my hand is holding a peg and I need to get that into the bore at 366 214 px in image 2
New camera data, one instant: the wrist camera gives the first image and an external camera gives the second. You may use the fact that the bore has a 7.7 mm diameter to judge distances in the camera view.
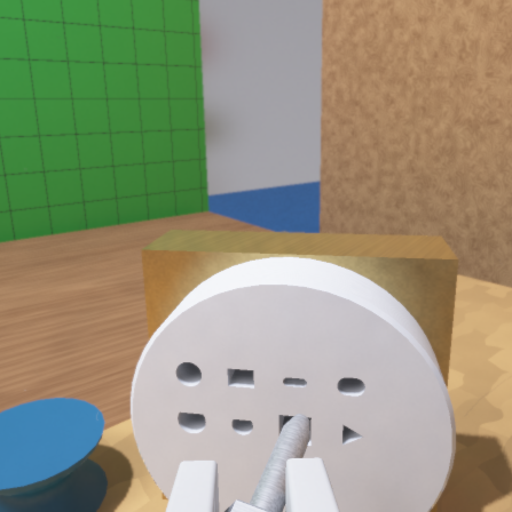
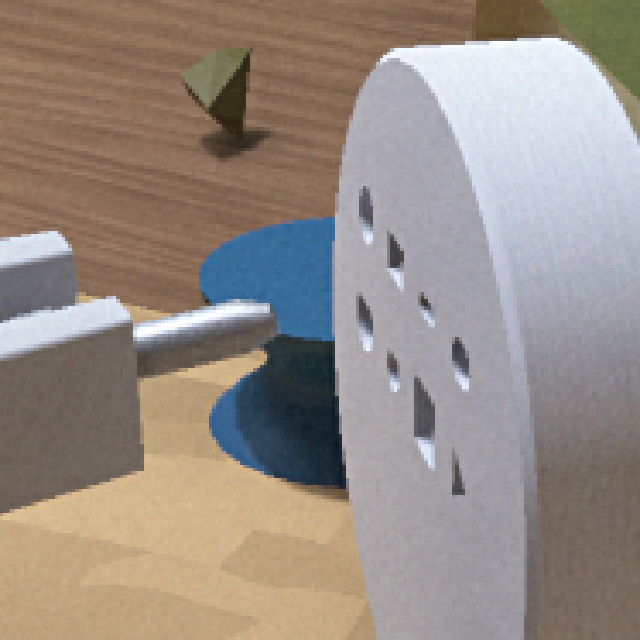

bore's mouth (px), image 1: (188, 374)
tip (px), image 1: (302, 419)
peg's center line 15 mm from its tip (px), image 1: (278, 475)
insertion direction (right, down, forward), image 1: [0.17, -0.25, 0.95]
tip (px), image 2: (274, 319)
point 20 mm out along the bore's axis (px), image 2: (218, 227)
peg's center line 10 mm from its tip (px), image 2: (193, 338)
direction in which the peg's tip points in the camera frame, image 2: [0.97, -0.24, -0.10]
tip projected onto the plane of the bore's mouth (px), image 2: (435, 304)
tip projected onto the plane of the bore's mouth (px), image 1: (308, 375)
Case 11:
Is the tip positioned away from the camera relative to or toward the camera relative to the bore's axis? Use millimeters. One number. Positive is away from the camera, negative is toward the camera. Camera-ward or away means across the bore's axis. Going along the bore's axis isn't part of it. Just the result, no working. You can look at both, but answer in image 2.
-32
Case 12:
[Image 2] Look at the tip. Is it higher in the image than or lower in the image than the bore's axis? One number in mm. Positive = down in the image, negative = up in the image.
12
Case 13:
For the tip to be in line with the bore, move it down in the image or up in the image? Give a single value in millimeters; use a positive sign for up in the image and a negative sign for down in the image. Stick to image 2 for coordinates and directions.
12
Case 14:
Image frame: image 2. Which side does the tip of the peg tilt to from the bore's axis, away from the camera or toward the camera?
toward
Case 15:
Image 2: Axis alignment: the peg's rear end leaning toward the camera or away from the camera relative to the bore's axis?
away
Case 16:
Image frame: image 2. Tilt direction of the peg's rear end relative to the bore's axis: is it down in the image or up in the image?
down
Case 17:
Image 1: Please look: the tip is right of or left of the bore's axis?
right
